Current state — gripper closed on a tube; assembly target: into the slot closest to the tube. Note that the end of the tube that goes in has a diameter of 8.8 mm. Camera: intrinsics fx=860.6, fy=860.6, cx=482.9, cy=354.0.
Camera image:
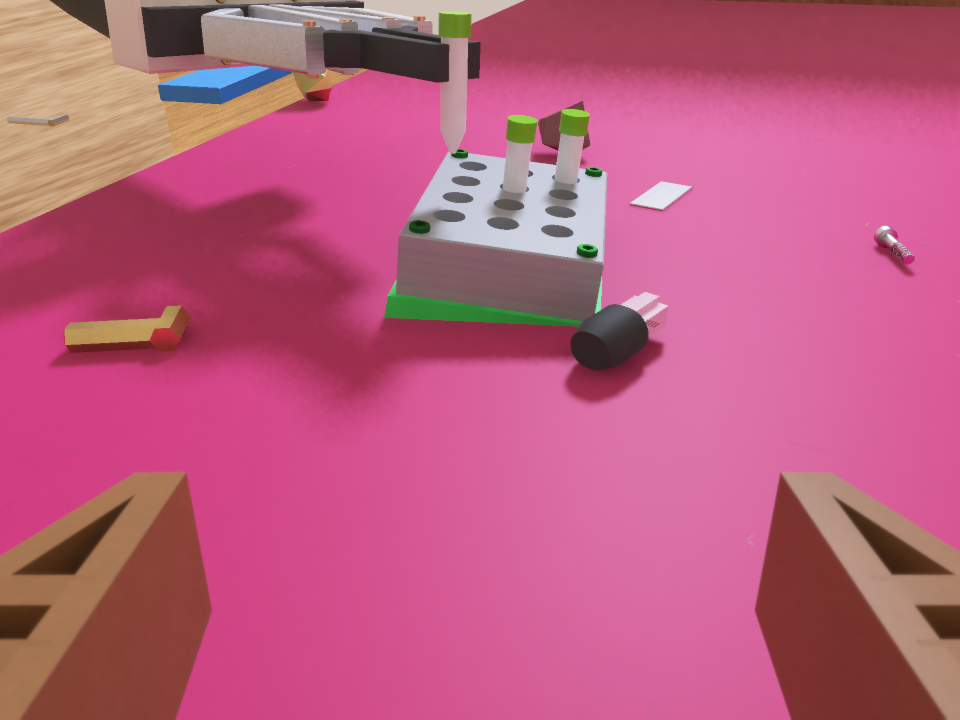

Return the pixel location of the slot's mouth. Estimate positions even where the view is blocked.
x=458, y=197

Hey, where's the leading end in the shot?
x=452, y=152

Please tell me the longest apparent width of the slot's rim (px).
31 px

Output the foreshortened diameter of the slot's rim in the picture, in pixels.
11 px

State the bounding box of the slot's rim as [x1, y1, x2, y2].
[442, 192, 473, 203]

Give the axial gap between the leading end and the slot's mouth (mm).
14.6 mm

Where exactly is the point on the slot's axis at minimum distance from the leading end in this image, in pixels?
x=461, y=156

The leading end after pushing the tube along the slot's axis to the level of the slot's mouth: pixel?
x=449, y=193

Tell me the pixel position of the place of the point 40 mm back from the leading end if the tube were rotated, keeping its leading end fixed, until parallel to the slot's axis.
x=462, y=30

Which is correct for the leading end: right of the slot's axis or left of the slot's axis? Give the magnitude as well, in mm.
left, 3.1 mm

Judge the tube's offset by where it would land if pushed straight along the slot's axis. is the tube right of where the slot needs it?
no

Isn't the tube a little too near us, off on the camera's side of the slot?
No

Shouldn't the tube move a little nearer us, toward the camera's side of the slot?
Yes

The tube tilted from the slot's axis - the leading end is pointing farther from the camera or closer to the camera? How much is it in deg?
closer, 4°

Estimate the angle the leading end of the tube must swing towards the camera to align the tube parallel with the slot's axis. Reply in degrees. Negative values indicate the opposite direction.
-4
